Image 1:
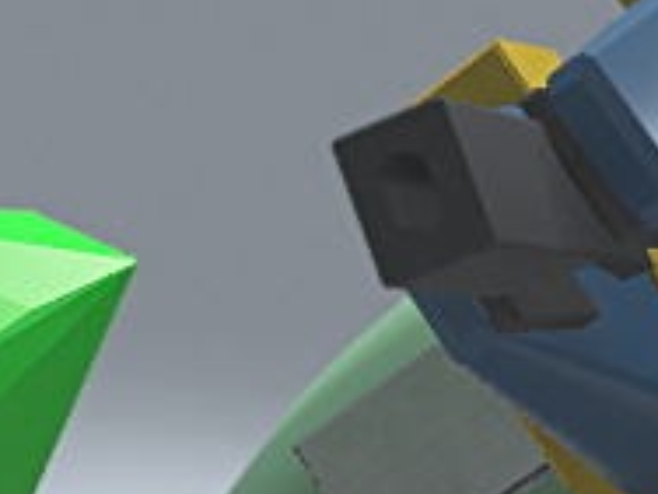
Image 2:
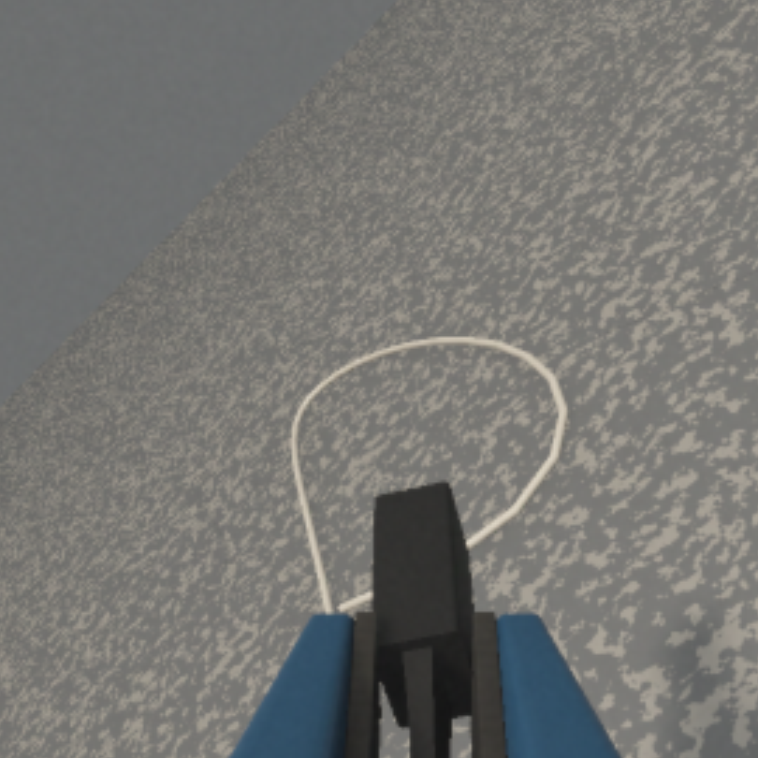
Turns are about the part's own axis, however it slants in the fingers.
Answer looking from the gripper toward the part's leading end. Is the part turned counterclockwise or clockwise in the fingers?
counterclockwise
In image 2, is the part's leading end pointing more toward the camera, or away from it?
away
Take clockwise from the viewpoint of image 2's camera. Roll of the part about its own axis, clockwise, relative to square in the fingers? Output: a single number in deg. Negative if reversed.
-13.7
